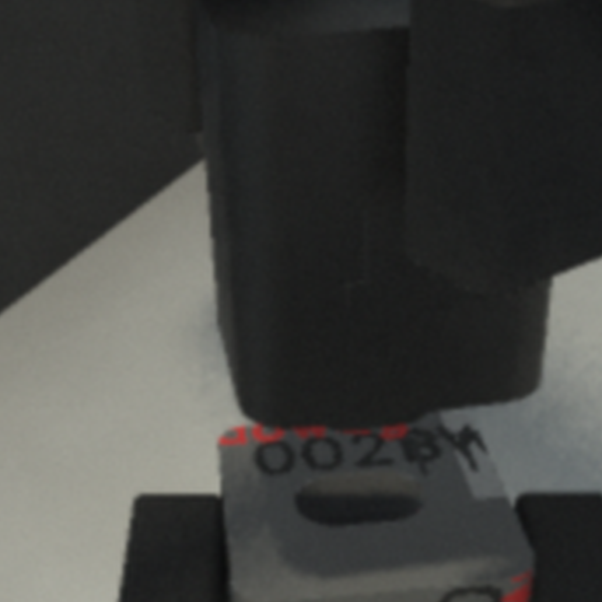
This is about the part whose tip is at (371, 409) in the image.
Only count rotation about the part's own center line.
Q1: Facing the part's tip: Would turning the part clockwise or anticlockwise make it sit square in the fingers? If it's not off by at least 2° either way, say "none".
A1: clockwise
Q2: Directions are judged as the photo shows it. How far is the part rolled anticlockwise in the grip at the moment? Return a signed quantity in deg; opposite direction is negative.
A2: -24
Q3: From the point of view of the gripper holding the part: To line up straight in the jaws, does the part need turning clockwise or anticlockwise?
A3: anticlockwise
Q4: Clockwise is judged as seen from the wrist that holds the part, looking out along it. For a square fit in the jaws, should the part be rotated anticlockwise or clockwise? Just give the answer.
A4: anticlockwise
